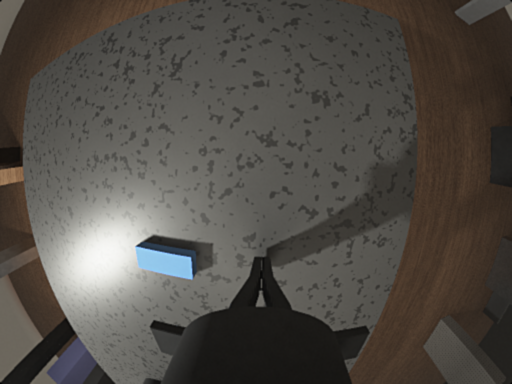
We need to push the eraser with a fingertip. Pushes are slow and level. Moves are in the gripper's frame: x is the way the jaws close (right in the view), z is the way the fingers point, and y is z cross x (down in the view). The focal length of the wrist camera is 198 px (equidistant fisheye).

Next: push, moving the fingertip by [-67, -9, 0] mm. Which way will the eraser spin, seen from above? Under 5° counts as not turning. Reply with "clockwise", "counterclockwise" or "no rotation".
counterclockwise

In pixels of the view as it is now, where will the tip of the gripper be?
[182, 251]

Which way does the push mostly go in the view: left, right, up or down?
left

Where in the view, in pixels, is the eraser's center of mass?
[165, 260]

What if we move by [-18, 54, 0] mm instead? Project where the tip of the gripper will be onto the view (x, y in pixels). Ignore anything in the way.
[241, 312]

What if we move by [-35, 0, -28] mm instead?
[211, 283]

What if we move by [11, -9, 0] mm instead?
[275, 257]

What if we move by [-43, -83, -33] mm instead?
[188, 162]

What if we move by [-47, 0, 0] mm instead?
[205, 263]
